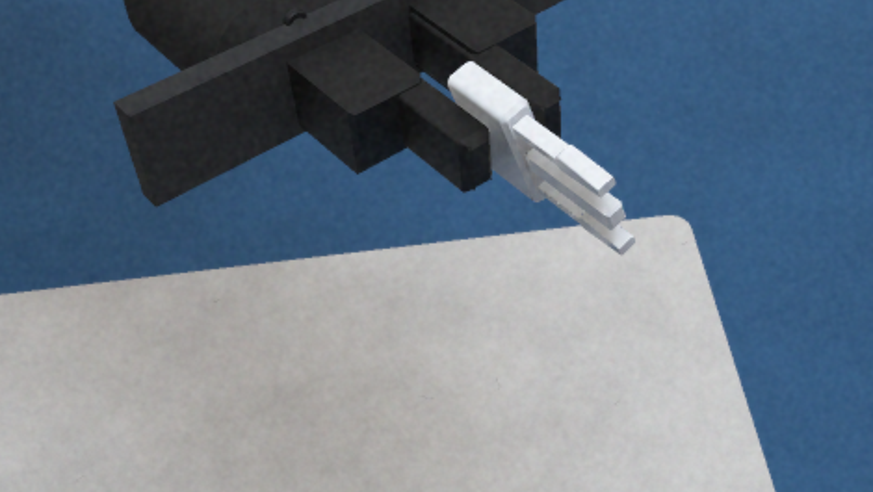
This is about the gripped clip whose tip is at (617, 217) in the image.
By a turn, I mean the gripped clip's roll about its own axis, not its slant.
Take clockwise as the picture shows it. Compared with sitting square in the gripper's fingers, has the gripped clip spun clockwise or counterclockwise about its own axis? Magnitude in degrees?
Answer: 16° counterclockwise

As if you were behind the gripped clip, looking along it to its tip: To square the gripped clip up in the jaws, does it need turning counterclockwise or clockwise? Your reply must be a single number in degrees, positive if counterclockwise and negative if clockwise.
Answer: +16
